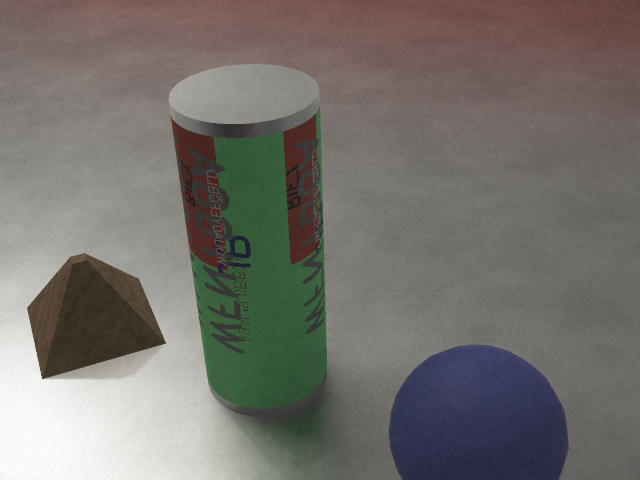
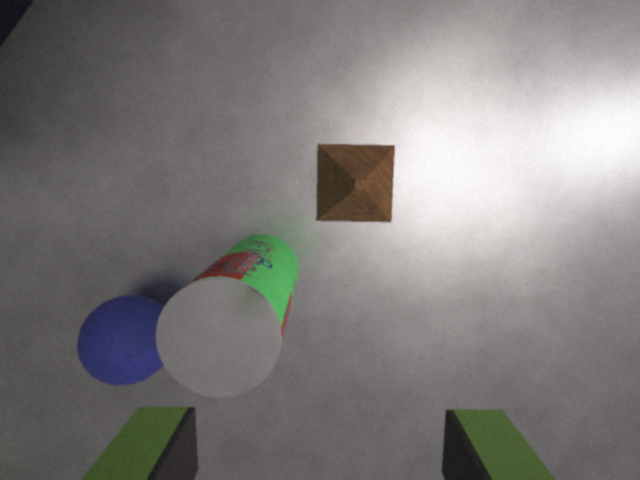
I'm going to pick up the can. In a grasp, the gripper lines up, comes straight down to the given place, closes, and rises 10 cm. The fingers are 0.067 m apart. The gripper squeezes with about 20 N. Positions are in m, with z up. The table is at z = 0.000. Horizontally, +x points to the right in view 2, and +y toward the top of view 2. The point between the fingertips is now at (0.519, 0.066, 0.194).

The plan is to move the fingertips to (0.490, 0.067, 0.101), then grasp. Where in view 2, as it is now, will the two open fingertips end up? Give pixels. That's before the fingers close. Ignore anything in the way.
(197, 313) and (329, 314)

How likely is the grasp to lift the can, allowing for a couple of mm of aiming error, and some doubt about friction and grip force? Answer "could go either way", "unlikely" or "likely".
unlikely

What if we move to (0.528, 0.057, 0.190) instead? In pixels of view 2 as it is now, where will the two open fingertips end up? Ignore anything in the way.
(233, 457) and (468, 459)

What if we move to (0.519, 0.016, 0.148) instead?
(238, 473) and (402, 474)

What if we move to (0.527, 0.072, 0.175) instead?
(239, 382) and (450, 383)

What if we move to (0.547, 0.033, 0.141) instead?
(308, 425) and (467, 426)
